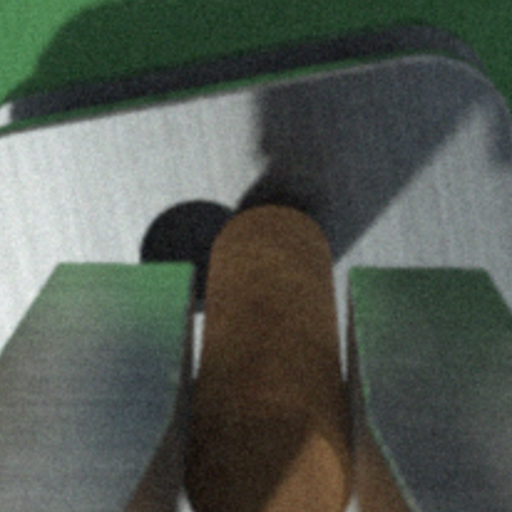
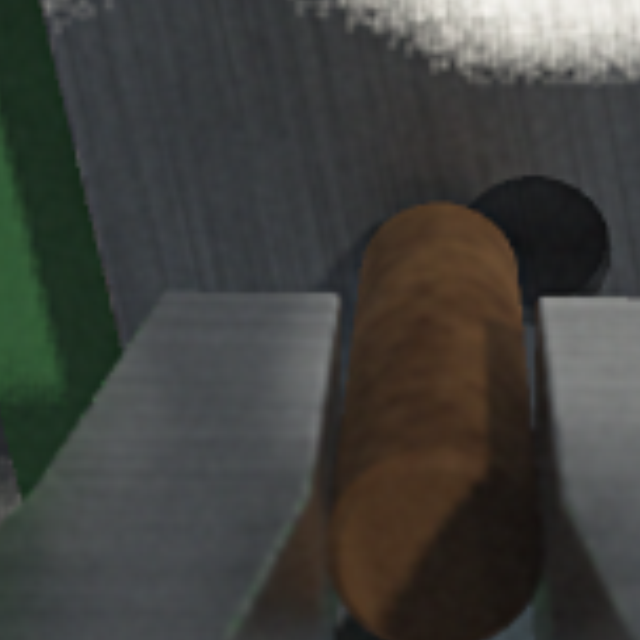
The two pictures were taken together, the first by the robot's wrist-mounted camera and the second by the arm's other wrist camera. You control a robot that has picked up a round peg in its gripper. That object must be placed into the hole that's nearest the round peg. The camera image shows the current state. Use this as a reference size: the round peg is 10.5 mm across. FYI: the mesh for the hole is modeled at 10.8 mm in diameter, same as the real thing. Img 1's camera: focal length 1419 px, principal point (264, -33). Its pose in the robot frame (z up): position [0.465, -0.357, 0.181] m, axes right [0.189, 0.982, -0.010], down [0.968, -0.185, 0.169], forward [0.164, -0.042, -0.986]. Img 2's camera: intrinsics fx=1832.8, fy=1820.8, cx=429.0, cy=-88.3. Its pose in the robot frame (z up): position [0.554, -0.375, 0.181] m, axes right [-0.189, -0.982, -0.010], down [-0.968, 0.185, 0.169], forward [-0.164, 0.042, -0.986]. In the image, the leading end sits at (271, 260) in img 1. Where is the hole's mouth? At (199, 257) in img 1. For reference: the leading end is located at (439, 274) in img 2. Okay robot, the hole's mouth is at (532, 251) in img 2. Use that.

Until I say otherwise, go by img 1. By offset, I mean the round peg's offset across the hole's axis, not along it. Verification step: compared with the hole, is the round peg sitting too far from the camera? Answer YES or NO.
NO
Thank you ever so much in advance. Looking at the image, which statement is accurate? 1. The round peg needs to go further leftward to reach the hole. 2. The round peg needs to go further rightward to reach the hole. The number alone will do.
1
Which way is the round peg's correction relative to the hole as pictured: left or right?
Left
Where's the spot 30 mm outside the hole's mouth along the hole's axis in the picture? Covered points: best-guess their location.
(175, 420)
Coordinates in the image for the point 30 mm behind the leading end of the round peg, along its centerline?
(269, 430)
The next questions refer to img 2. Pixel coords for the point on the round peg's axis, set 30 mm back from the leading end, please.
(436, 488)
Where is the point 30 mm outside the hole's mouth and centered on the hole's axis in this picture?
(558, 452)
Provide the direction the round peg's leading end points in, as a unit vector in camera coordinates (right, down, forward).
[0.01, -0.17, 0.99]
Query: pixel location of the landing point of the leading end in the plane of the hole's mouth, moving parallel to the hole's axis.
(439, 260)
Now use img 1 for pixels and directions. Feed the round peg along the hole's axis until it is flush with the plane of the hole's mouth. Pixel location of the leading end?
(271, 249)
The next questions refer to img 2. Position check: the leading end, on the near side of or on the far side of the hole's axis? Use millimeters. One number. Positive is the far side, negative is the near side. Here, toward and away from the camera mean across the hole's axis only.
0
